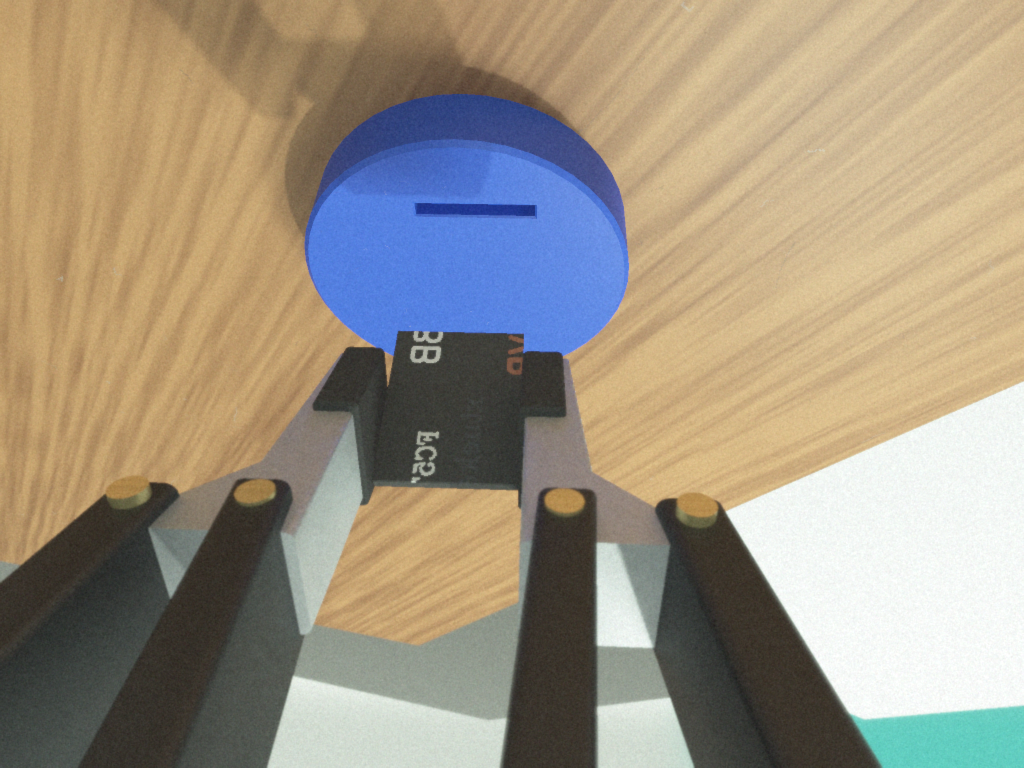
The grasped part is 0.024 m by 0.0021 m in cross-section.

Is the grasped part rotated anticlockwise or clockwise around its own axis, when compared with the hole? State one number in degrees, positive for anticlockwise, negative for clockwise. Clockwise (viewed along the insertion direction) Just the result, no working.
0.0
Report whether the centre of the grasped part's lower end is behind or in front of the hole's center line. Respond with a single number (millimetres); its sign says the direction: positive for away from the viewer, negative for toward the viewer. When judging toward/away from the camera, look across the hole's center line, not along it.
+7.2
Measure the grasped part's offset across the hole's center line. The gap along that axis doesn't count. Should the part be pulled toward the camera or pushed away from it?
pulled
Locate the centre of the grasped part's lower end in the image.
(461, 335)
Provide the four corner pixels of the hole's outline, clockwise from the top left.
(413, 204), (535, 206), (534, 217), (415, 215)
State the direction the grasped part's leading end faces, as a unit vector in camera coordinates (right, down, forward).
[0.04, -0.81, 0.58]
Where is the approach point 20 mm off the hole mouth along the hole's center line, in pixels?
(467, 281)
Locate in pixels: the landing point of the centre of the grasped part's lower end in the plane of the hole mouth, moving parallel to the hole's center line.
(471, 237)
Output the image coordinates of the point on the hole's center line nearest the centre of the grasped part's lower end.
(464, 310)
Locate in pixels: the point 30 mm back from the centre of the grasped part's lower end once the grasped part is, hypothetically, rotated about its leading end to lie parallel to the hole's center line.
(446, 475)
